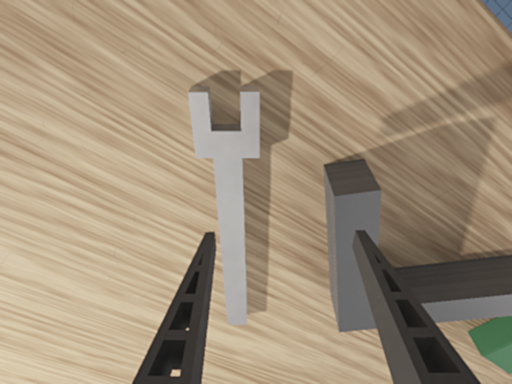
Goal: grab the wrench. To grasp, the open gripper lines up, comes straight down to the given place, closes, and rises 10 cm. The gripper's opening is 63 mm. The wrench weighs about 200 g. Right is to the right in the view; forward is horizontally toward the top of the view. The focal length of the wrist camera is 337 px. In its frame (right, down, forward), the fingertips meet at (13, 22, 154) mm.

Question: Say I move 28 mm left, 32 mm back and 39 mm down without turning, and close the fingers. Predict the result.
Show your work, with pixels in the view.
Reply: Open fingertips: (178, 234) and (282, 233)
Their height above the table: 6 mm
Way in: clear.
The fingers overlap it by 3 mm from their tips.
Width at the pads: 14 mm
Once gripped, the pads press on it head-on.
Weight: about 200 g
Center of mass: (232, 222), 8 mm horizontally from the middle of where it's gripped
The pads can hold that.
Answer: It's held firmly, and lifts cleanly.

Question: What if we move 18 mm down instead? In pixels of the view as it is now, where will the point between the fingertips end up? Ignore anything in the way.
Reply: (282, 214)

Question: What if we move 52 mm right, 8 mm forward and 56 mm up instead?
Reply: (469, 344)

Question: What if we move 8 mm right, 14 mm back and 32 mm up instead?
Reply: (309, 317)

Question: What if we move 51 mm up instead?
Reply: (296, 344)

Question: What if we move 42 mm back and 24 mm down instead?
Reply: (278, 263)

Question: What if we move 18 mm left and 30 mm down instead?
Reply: (247, 200)

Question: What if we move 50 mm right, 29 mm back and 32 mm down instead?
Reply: (364, 238)

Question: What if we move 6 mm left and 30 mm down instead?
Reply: (269, 199)
